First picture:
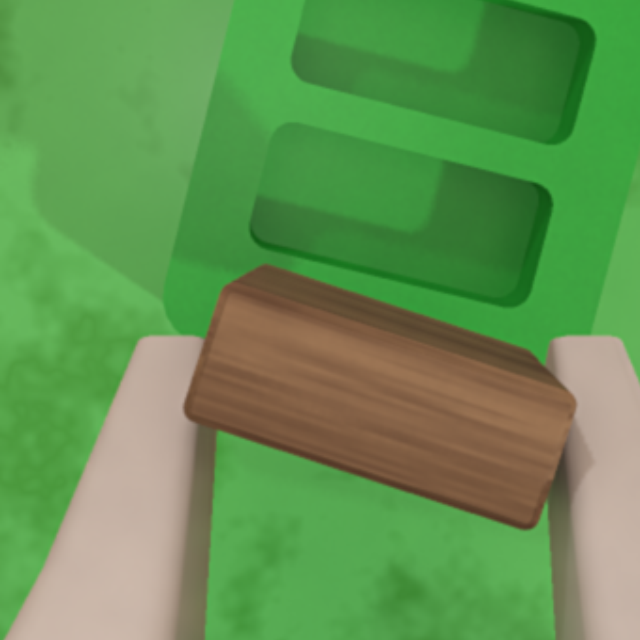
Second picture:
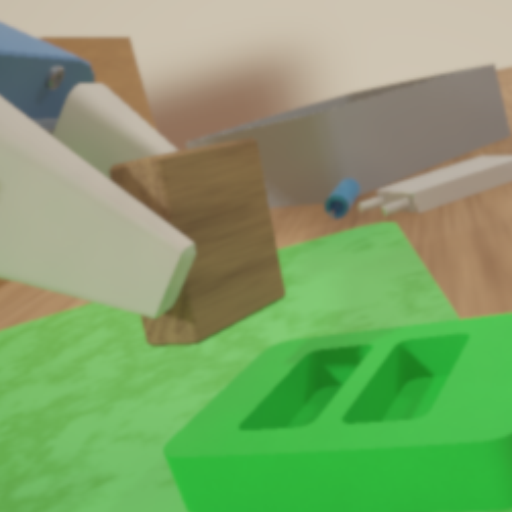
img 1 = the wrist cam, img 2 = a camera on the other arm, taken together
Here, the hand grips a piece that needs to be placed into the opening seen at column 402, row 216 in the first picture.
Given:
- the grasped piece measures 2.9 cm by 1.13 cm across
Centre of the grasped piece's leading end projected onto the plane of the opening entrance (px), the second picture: (243, 389)

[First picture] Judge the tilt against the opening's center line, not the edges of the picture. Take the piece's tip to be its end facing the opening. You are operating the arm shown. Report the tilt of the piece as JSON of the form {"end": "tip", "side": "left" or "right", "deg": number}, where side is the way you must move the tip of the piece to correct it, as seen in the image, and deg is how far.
{"end": "tip", "side": "left", "deg": 5}

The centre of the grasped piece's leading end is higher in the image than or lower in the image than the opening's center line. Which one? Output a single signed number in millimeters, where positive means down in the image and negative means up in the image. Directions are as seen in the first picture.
13.2

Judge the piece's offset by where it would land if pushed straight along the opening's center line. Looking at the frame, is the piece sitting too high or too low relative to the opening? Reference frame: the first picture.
Too low
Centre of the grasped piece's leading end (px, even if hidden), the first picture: (379, 360)
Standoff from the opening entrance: 13.4 mm
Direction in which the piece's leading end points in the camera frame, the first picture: [0.00, -0.01, 1.00]
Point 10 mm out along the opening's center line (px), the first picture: (412, 224)

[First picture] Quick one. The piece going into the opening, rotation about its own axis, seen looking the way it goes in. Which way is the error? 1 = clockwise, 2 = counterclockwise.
1
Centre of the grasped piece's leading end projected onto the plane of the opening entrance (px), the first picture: (369, 336)
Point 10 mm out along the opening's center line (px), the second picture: (293, 330)

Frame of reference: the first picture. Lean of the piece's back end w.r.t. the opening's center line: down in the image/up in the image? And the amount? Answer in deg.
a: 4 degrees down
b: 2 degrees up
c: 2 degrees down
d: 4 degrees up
d

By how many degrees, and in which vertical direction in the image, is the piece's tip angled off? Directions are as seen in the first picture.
4° down
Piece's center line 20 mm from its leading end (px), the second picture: (197, 209)
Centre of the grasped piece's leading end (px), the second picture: (221, 321)
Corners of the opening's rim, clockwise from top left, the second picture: (309, 350), (376, 342), (311, 426), (232, 431)
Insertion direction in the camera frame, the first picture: [-0.08, -0.08, 0.99]
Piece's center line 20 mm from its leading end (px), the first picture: (379, 388)

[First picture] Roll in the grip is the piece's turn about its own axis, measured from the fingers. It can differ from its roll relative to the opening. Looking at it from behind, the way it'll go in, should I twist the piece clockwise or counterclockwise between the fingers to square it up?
counterclockwise

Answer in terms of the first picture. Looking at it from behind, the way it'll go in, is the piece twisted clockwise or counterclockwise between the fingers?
clockwise
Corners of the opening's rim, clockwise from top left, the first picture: (275, 116), (558, 188), (525, 312), (244, 244)
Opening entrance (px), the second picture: (309, 384)

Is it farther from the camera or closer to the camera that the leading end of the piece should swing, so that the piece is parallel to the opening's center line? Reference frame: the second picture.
Farther

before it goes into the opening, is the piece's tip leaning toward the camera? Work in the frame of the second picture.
yes

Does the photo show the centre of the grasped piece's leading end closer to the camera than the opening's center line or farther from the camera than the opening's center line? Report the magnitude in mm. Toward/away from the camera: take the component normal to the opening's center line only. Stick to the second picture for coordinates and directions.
7.5 mm farther

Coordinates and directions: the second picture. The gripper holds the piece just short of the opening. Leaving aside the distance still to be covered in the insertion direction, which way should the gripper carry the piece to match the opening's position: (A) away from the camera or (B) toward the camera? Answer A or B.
B
